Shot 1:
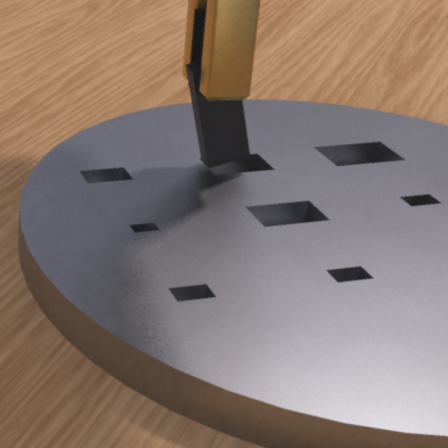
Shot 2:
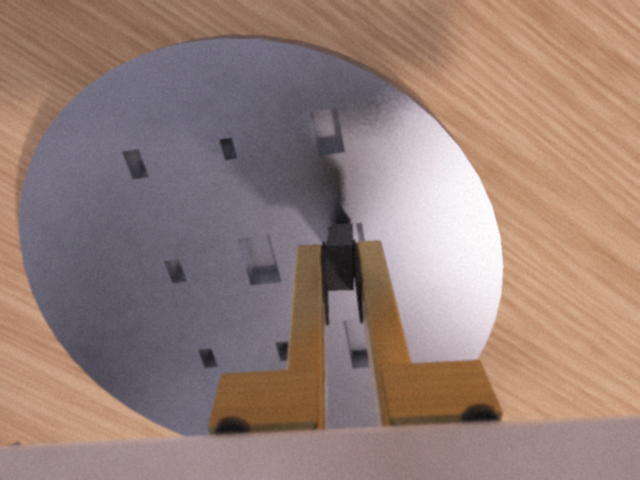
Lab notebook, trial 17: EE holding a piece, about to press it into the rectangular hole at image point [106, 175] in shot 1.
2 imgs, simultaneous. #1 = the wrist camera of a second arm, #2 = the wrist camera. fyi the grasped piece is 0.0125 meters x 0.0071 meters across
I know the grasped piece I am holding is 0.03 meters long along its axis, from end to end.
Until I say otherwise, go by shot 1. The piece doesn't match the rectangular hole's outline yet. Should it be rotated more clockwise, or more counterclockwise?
It should be rotated more counterclockwise.

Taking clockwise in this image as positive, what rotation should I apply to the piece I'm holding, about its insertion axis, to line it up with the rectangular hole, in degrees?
-6°

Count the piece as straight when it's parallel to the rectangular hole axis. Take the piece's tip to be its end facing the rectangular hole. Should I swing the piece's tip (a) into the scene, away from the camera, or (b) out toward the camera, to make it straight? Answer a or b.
b

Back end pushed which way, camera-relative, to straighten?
Away from the camera.

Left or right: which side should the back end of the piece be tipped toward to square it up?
Right

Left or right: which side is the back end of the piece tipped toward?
Left

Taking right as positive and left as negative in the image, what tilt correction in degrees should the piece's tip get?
-15°

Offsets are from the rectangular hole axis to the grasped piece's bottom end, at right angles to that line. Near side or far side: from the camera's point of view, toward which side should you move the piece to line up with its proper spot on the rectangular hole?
Near side

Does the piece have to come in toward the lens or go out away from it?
in

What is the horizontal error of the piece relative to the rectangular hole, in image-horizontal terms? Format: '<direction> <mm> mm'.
right 33 mm
